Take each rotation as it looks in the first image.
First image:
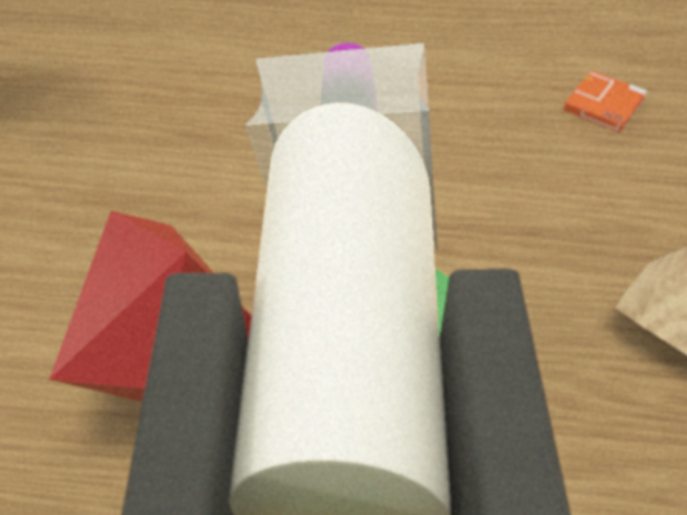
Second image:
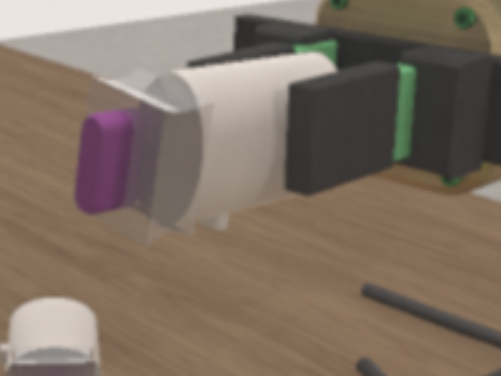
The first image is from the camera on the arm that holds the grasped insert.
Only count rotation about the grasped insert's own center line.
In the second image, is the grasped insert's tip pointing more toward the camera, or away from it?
Toward
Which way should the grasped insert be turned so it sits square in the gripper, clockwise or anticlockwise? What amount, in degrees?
Clockwise, 7°
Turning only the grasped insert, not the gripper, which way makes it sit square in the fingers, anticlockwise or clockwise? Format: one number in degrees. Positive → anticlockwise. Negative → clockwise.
-7
